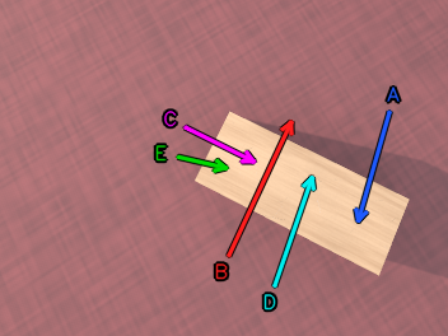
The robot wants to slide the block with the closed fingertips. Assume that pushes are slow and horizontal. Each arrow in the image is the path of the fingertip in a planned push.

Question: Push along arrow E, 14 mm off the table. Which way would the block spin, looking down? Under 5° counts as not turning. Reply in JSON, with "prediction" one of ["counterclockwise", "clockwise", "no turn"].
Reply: {"prediction": "no turn"}
